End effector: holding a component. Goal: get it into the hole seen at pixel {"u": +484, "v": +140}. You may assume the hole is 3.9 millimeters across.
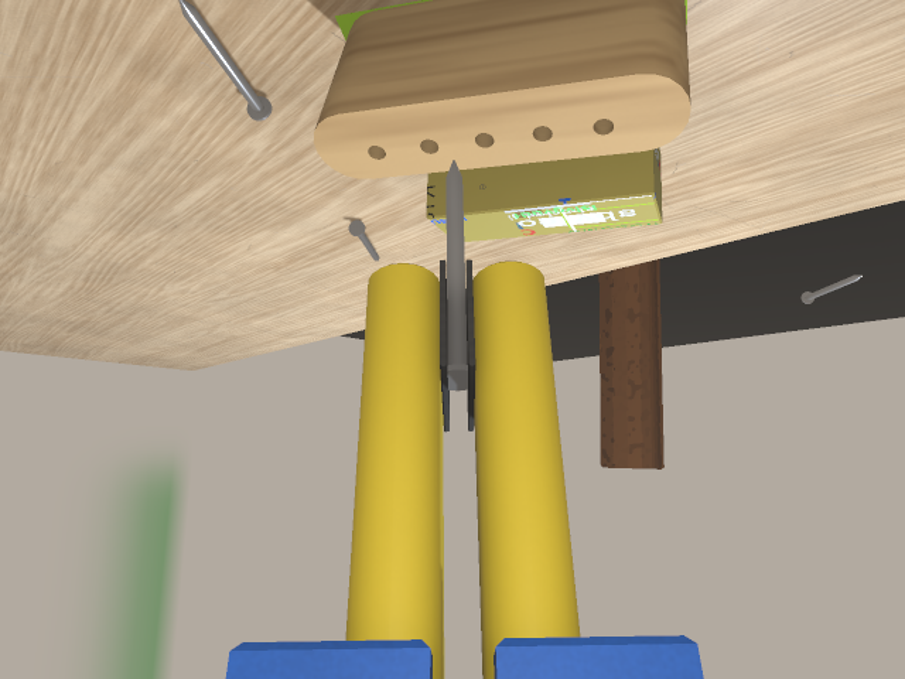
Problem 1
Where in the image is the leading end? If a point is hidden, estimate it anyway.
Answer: (453, 160)
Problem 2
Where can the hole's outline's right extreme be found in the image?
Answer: (494, 142)
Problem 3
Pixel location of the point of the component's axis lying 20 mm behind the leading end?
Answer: (455, 241)
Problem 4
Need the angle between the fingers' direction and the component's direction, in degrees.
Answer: 0
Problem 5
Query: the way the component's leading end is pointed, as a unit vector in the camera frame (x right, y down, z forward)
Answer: [-0.01, -0.85, 0.53]
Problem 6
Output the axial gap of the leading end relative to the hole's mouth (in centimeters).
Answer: 0.82
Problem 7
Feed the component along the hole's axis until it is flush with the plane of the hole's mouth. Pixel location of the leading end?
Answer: (459, 131)
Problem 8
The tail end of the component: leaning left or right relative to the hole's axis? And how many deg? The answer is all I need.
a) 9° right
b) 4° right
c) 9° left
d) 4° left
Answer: a
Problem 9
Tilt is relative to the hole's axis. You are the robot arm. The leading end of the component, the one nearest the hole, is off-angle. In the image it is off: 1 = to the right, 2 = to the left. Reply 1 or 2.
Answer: 2
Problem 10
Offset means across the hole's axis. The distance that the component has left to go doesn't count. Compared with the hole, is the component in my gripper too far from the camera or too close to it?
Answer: It's too close to the camera.
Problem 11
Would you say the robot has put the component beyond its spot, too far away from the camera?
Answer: No
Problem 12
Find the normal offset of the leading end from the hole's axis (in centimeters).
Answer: 0.53
